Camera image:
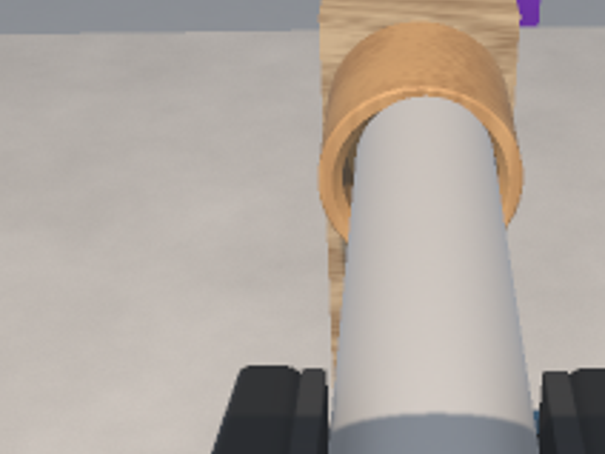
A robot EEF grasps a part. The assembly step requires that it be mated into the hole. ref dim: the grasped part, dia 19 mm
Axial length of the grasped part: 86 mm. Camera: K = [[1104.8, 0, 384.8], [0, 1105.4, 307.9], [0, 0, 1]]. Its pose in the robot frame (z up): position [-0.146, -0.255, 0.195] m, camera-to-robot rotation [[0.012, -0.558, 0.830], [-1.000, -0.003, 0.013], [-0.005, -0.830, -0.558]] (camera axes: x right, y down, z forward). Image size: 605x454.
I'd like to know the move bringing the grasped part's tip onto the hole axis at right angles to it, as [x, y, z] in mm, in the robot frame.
[0.0, 0.5, -4.1]
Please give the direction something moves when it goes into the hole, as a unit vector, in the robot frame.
[1.00, 0.00, 0.00]
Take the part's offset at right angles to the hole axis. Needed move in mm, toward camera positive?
-4.1 mm
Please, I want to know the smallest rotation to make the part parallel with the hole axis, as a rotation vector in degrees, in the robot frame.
[0, -1, 0]
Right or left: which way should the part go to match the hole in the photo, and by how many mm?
Left, 0.7 mm
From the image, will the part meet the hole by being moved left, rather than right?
Yes
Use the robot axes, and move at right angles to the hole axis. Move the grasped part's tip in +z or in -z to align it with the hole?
-z
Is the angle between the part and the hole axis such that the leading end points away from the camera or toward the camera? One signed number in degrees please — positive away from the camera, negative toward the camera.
1
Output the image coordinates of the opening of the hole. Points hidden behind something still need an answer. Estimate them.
[420, 184]
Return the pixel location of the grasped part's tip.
[424, 161]
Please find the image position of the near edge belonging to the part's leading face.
[422, 96]
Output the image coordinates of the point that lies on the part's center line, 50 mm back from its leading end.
[430, 376]
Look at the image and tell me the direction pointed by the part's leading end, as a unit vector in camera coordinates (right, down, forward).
[0.02, -0.54, 0.84]
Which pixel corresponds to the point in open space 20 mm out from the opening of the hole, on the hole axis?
[422, 258]
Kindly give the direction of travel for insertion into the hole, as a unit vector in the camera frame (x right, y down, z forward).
[0.01, -0.56, 0.83]
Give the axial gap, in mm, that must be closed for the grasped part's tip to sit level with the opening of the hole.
1.0 mm
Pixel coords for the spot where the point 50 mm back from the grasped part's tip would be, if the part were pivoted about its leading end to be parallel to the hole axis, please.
[433, 384]
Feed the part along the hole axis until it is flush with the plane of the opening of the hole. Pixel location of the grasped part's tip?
[424, 158]
